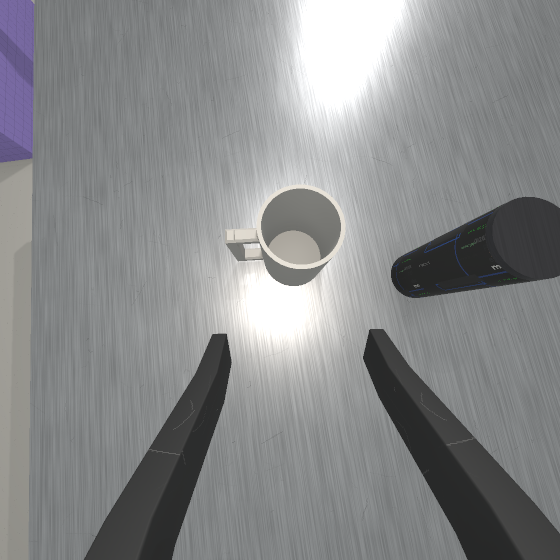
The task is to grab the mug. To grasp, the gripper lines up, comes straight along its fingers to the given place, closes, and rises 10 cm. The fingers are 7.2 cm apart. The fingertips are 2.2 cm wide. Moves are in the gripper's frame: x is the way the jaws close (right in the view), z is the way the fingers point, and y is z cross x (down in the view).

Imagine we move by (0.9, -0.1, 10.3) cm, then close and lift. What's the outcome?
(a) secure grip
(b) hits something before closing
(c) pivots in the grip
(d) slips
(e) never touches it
a

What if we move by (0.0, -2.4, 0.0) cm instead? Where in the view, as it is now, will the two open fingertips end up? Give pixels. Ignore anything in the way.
(222, 311) and (374, 307)

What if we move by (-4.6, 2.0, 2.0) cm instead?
(165, 349) and (278, 346)

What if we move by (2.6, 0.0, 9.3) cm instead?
(276, 266) and (360, 263)

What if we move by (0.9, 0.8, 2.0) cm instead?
(251, 332) and (368, 329)
